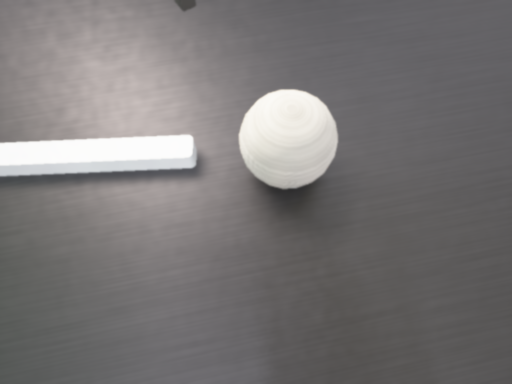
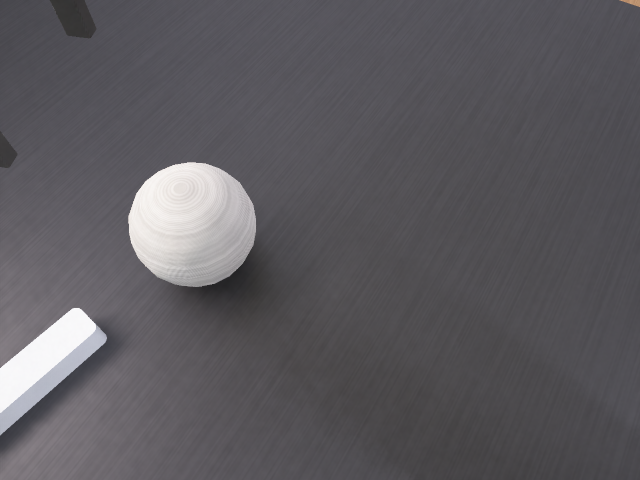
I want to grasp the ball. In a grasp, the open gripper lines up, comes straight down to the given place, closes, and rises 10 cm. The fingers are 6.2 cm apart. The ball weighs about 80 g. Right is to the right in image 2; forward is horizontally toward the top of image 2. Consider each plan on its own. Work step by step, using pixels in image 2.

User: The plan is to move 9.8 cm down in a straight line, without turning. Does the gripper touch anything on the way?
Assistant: Path of the gripper's tip: [44, 90] to [126, 226]
Height above the table: 11.5 cm to 1.7 cm
Nothing is in the way.
Answer: No.

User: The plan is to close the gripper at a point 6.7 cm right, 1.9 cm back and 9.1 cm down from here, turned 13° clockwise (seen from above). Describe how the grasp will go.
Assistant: Open fingertips: [215, 300] and [271, 204]
Their height above the table: 2.4 cm
Way in: clear.
The fingers overlap it by 2.8 cm from their tips.
They meet a corner or a slope.
That's too steep for friction to hold.
Answer: It slips out as the fingers close.
